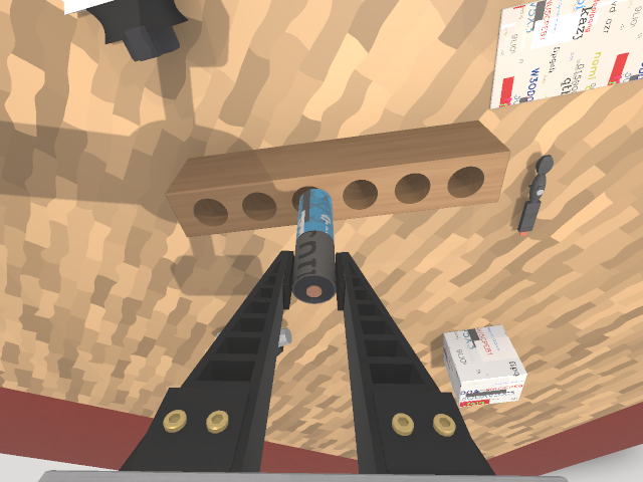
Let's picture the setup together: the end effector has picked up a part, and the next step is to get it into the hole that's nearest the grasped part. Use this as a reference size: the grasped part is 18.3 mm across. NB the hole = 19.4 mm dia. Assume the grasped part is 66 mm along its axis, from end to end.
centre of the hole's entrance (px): (309, 201)
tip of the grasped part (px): (315, 202)
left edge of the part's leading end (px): (299, 202)
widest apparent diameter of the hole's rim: 35 px
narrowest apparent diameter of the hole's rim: 29 px
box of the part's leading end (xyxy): [299, 188, 332, 215]
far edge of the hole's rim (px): (309, 215)
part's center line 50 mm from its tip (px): (314, 264)
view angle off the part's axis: 33.2°
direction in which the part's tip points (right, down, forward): [0.00, -0.64, 0.77]
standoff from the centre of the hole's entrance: 0 mm
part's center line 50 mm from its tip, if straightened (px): (316, 264)
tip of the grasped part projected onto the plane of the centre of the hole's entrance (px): (315, 202)
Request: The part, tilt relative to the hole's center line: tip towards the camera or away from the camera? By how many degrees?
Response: 0.0°
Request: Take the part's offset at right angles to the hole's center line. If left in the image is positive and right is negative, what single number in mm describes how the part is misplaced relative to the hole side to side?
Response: -4 mm
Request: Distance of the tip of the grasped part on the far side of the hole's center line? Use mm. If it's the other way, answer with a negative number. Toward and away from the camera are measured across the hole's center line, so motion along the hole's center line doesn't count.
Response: 1
